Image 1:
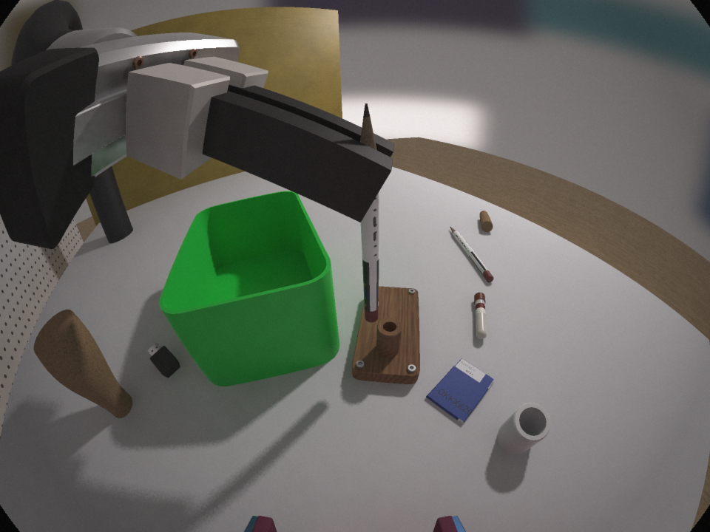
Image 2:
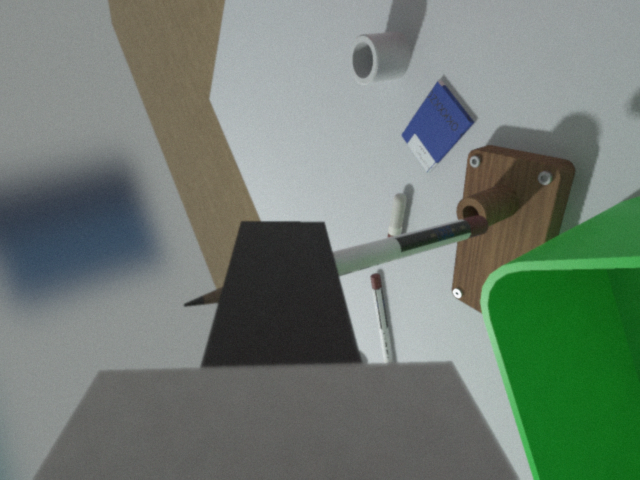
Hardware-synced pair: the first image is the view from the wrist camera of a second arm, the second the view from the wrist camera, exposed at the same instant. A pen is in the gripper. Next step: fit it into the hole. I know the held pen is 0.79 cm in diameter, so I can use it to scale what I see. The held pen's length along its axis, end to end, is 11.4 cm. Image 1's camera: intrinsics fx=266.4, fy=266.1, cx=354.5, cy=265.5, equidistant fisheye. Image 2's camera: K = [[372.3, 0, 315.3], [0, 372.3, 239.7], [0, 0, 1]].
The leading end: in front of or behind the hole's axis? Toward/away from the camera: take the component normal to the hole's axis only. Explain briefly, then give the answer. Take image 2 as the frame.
Image 2: leading end at [480, 224], hole at [470, 214]
Image 1: leading end at [371, 318], hole at [389, 326]
Let g be the gap along the axis, d the offset away from image 2's camera, and s the offset downward in image 2
s ≈ 5.4 mm
In image 2 it looks -1.9 mm out along the axis: 0.66 g + 0.75 d - 0.02 s = -1.9
In image 1 it looks -11.1 mm across the axis (right is positive): 0.77 d - 0.63 s = -11.1
Solving: g = 8.6 mm, d = -10.0 mm
Answer: in front
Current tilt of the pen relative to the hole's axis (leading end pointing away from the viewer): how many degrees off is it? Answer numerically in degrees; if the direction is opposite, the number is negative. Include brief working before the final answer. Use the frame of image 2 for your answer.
If it were straight, the pen would be seen about 41° from end-on
It's seen about 36° from end-on
Its tail end leans 41 - 36 = 5° toward the viewer, so its leading end points away from the viewer
Answer: 5
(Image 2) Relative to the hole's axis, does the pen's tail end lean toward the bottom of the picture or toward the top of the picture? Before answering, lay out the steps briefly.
Leading end at [480, 224]
50 mm back along its center line: [385, 250]
If it were straight, that would be at [383, 267]
The difference has a component of 15.0 px toward the top of the picture
At about 3.04 px/mm, that's 15.0 / 3.04 = 4.9 mm
Its tail end leans asin(4.9 / 50) = 6° that way, so its leading end points toward the bottom of the picture
Answer: up
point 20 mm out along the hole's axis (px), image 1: [391, 302]
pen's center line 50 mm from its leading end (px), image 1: [370, 251]
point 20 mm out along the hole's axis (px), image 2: [437, 228]
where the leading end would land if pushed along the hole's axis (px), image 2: [494, 218]
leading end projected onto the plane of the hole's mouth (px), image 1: [371, 327]
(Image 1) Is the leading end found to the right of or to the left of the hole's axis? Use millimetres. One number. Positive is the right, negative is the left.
-11.2
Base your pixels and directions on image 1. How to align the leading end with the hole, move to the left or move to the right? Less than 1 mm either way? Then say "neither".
right
